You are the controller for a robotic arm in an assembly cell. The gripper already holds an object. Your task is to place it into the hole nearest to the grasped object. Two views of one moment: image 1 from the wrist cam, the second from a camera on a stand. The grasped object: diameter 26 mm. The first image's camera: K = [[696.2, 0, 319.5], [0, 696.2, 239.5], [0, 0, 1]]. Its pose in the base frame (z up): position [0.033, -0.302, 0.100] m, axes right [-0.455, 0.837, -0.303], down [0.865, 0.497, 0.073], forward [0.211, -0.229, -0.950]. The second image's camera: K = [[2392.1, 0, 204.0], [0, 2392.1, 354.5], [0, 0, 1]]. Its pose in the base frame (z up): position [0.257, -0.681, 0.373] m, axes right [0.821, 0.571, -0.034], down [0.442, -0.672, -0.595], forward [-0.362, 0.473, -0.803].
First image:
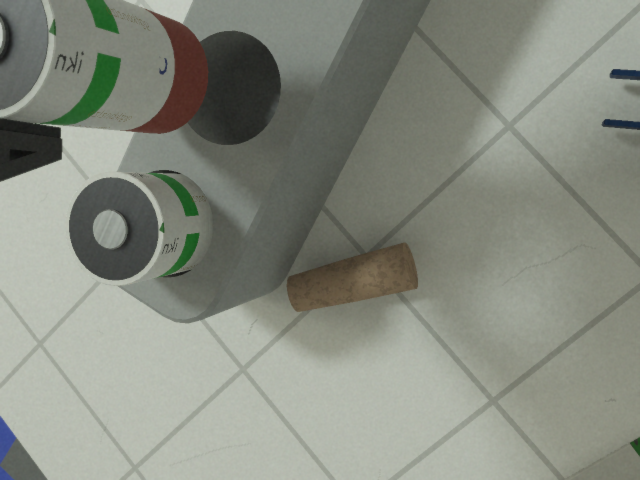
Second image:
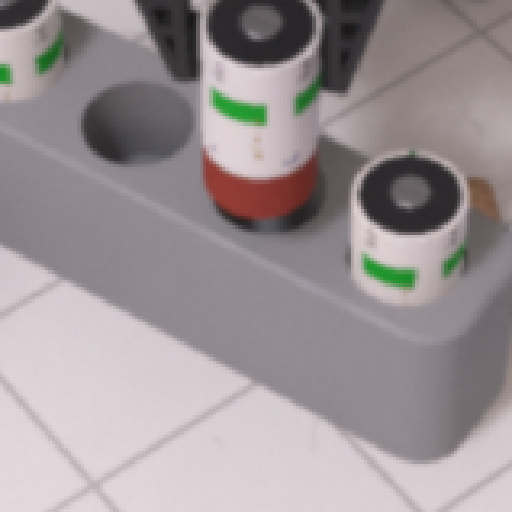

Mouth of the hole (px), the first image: (228, 88)
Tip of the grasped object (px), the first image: (158, 76)
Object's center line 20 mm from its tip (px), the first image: (103, 63)
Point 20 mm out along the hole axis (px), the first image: (188, 76)
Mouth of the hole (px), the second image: (268, 189)
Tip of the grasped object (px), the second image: (259, 175)
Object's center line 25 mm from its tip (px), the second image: (260, 102)
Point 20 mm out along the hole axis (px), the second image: (267, 132)
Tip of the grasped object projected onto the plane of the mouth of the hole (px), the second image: (260, 220)
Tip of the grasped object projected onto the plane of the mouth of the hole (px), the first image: (192, 86)
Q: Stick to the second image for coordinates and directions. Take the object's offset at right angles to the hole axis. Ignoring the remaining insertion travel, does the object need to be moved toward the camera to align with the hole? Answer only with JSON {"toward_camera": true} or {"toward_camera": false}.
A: {"toward_camera": false}
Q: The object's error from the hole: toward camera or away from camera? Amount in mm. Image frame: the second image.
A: Toward camera, 9.6 mm.
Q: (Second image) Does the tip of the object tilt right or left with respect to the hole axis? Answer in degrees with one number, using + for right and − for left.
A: -1
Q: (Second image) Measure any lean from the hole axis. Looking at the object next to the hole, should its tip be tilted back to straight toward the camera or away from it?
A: Its tip should be tilted back toward the camera.
